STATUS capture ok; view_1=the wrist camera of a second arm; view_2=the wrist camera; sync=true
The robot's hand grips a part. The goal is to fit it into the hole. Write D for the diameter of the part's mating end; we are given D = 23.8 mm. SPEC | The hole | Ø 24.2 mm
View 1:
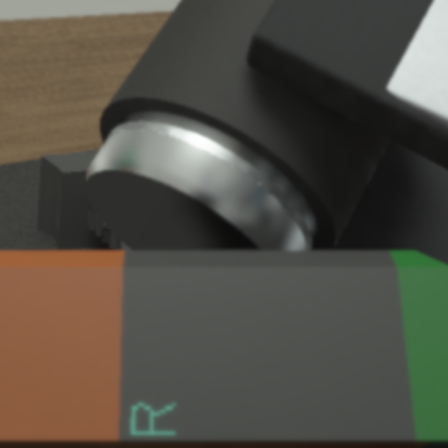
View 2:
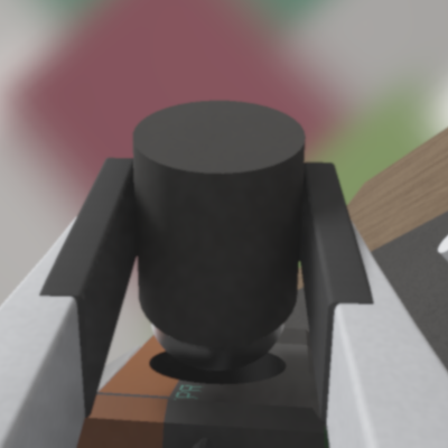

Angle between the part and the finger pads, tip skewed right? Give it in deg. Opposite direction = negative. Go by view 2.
0
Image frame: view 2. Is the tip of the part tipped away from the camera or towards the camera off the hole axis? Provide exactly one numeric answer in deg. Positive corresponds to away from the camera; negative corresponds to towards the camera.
30
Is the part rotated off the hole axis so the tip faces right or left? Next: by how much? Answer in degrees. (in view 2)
1° right
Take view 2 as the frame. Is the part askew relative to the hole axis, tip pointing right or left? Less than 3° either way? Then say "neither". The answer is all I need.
neither
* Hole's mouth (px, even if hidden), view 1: (180, 306)
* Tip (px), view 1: (180, 240)
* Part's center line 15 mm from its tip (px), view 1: (248, 128)
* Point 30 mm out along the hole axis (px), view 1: (178, 47)
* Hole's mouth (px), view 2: (217, 362)
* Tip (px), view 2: (218, 320)
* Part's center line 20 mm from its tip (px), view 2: (218, 222)
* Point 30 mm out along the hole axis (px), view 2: (222, 187)
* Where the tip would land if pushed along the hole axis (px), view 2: (216, 362)
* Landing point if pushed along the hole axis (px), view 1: (180, 306)
